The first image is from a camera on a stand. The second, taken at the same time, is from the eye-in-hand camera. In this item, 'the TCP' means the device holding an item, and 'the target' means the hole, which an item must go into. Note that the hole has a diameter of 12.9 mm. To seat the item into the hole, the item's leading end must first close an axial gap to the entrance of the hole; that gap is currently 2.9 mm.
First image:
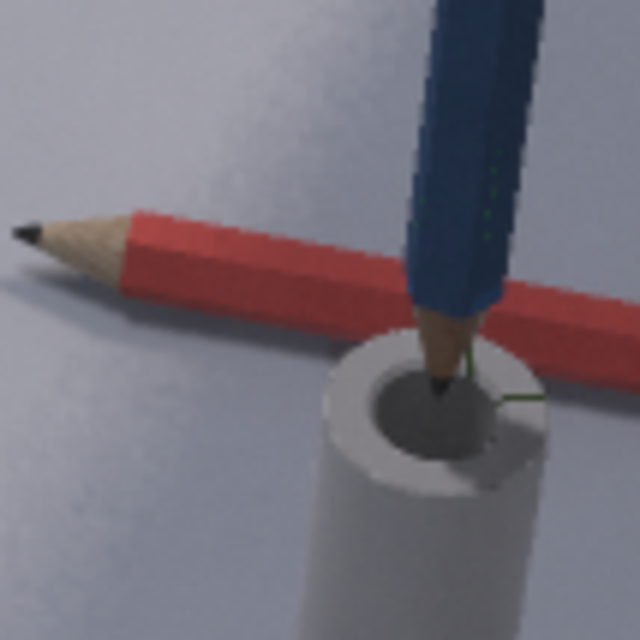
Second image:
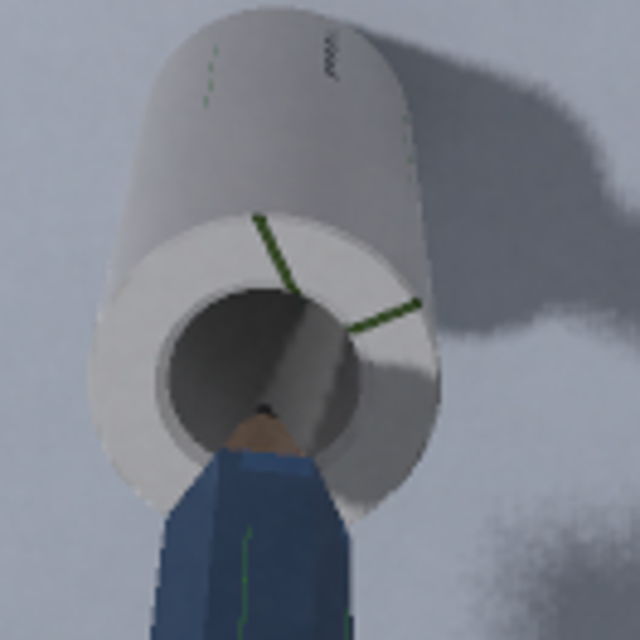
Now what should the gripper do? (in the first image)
It's lined up and straight, so slide it straight in.
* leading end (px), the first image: [437, 394]
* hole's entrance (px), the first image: [437, 409]
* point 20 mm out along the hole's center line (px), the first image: [455, 273]
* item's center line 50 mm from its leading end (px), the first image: [485, 40]
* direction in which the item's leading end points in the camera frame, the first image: [-0.05, 0.74, 0.67]
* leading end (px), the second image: [263, 411]
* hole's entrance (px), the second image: [264, 384]
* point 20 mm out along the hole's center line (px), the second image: [258, 520]
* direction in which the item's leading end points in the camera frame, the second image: [-0.01, -0.19, 0.98]
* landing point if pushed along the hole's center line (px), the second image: [264, 394]
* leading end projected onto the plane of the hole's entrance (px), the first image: [435, 413]
